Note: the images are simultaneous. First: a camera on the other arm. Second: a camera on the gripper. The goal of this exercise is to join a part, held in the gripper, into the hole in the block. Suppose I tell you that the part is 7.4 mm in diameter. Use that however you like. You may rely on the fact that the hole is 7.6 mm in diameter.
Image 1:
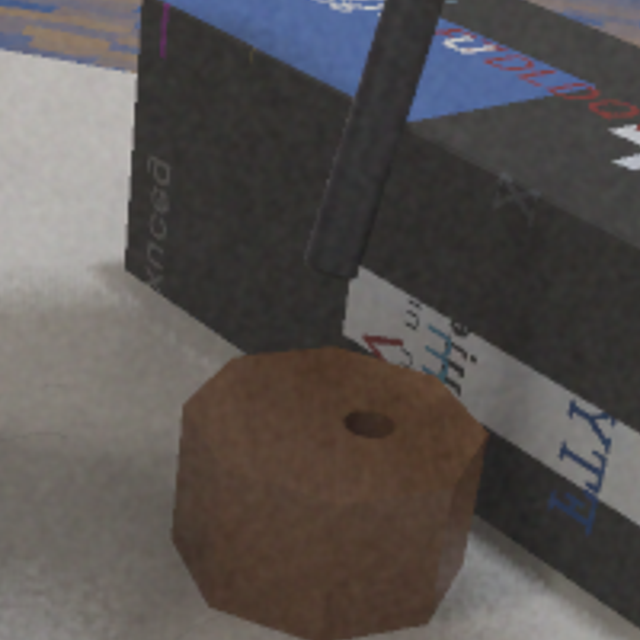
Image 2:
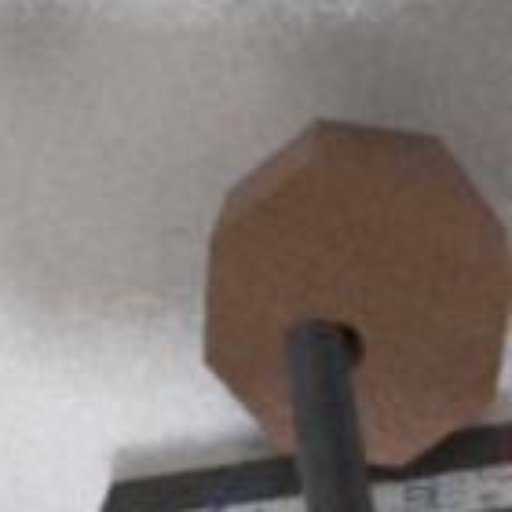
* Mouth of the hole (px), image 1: (369, 424)
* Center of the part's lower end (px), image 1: (328, 273)
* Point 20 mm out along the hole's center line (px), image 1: (388, 300)
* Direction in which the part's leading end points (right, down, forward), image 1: [-0.31, 0.94, 0.15]
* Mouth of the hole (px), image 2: (336, 348)
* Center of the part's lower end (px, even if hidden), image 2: (311, 339)
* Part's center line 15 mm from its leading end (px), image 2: (325, 424)
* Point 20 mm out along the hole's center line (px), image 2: (329, 406)
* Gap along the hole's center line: 26.3 mm
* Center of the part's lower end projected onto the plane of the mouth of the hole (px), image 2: (324, 268)
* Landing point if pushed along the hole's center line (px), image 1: (306, 443)
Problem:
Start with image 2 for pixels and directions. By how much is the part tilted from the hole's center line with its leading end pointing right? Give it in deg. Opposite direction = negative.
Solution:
-12
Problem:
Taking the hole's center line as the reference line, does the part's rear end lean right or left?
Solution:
Right
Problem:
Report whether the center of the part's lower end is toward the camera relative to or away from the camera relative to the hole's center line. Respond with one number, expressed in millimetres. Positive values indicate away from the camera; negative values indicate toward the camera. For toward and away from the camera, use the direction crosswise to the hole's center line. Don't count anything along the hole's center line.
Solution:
-10.7
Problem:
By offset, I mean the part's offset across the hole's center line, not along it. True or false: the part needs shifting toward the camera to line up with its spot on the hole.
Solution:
False
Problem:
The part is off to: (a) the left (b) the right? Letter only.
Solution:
a
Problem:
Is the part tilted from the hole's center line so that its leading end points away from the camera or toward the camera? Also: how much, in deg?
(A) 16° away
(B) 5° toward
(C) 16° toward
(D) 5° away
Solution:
C
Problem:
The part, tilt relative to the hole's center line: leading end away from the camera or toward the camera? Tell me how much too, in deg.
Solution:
16° toward
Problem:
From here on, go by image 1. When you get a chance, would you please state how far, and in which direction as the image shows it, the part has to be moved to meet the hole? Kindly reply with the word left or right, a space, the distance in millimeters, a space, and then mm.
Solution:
right 8.4 mm
